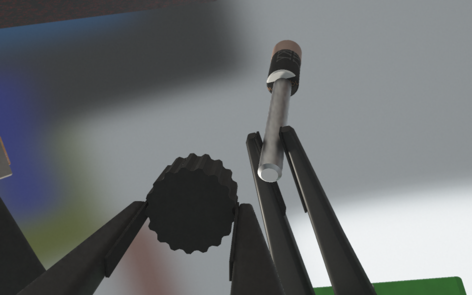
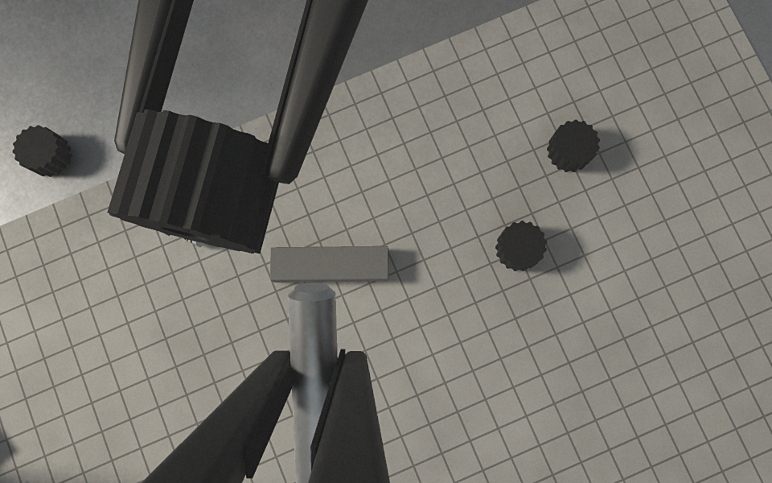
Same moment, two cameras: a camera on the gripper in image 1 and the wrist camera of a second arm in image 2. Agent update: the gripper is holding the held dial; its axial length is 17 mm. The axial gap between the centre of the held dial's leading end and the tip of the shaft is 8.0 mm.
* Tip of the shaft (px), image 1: [269, 175]
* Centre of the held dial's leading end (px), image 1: [197, 192]
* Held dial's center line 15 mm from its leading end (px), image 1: [191, 209]
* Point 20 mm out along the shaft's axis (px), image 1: [262, 220]
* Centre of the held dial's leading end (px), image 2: [185, 234]
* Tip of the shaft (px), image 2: [311, 287]
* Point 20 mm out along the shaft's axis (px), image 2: [306, 164]
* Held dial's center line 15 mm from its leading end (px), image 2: [209, 149]
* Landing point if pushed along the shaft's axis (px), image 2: [189, 280]
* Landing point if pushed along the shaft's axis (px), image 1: [203, 175]
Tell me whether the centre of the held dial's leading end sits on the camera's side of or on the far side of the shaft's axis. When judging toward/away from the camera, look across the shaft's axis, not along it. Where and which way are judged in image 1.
Far side
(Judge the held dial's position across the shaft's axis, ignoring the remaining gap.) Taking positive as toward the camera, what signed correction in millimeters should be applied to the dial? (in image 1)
+7 mm
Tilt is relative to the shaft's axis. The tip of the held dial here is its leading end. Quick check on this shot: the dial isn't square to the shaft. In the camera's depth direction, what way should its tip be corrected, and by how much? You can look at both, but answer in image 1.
Toward the camera, 25°
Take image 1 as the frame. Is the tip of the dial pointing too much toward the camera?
No
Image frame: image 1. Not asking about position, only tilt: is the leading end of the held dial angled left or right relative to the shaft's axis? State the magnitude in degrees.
Left, 1°
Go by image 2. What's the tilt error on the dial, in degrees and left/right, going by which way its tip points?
18° left
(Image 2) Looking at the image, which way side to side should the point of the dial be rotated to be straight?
Right
